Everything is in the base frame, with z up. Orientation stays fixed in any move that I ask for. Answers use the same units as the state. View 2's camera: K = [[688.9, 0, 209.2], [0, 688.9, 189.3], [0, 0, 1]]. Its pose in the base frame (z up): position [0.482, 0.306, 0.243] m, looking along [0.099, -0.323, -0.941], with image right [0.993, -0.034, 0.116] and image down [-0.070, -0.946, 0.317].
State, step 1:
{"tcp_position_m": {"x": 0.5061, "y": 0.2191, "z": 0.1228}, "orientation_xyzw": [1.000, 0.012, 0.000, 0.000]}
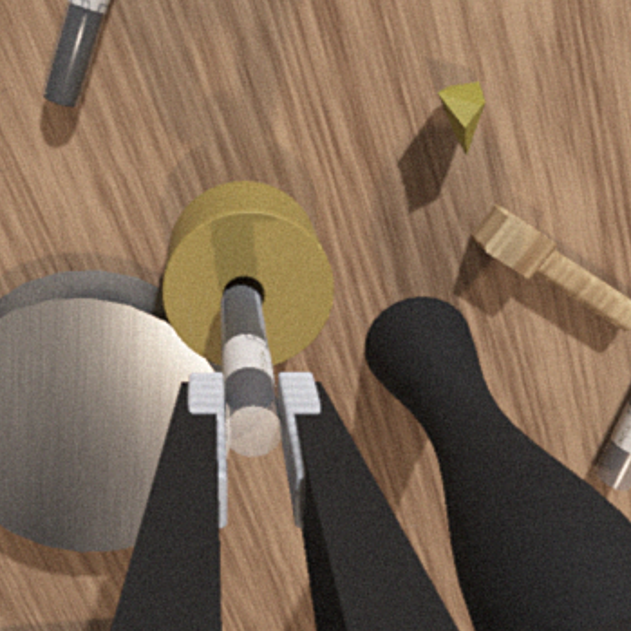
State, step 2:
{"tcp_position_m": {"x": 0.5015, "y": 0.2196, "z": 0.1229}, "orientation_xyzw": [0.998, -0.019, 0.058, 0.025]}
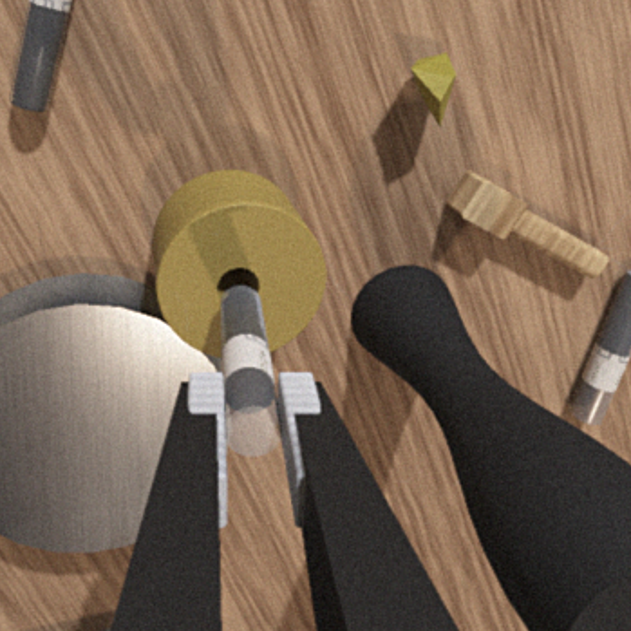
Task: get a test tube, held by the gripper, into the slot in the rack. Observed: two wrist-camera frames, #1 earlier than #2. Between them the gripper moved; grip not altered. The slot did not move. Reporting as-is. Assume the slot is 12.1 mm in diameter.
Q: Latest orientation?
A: [0.998, -0.019, 0.058, 0.025]
